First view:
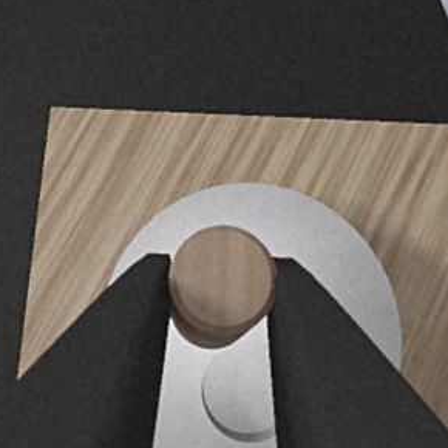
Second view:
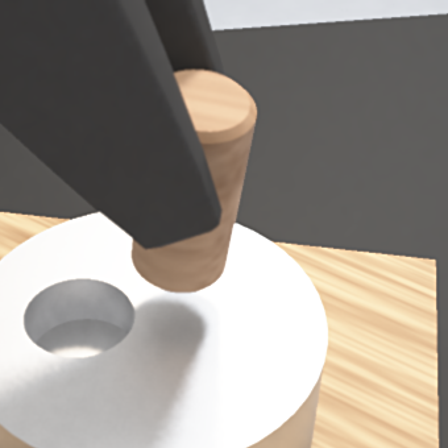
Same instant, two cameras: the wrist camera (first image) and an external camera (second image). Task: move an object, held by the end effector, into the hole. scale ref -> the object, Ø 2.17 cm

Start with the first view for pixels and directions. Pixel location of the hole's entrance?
[249, 390]
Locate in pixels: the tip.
[211, 306]
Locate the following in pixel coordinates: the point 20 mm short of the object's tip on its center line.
[216, 295]
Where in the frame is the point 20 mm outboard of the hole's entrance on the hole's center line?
[252, 400]
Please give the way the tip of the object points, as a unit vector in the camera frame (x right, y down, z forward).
[-0.04, 0.38, 0.92]
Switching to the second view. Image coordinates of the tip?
[178, 261]
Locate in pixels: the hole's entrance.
[79, 316]
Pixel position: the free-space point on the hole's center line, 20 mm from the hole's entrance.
[72, 249]
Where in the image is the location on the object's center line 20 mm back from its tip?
[187, 196]
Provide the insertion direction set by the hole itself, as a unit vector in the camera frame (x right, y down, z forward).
[0.00, 0.71, 0.71]
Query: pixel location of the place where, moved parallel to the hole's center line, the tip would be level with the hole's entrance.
[178, 293]
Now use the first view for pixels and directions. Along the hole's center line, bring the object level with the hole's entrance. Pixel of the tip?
[211, 306]
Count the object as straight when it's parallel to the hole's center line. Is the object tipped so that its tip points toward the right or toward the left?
Its tip points toward the left.
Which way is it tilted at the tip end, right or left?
left
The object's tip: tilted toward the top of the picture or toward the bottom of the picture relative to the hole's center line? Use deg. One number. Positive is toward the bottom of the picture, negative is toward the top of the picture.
6
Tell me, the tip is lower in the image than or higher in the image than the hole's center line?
Higher
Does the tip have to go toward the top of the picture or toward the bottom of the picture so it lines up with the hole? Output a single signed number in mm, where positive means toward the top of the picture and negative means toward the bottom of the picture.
-21
